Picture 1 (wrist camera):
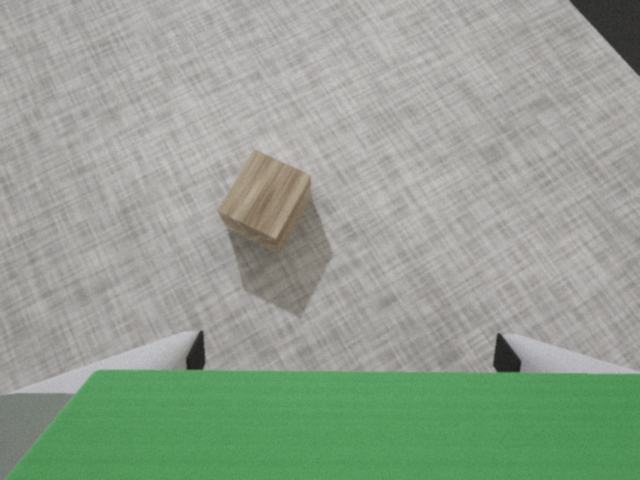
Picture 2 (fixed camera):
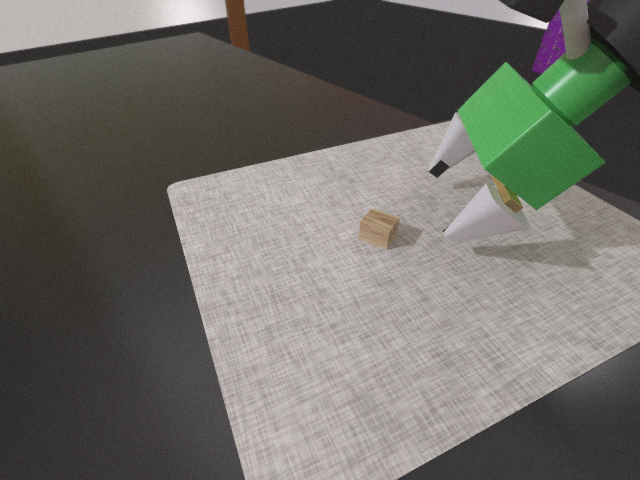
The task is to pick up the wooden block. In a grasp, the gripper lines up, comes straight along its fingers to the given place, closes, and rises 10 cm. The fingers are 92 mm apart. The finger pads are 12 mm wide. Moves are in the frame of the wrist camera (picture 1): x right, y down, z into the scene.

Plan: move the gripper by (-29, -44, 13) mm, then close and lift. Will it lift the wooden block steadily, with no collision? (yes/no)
no

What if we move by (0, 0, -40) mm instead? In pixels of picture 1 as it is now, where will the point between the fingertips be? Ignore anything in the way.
(360, 388)

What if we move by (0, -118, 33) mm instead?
(344, 24)

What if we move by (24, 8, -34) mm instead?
(457, 415)

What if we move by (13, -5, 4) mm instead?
(388, 330)

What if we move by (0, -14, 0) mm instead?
(348, 304)
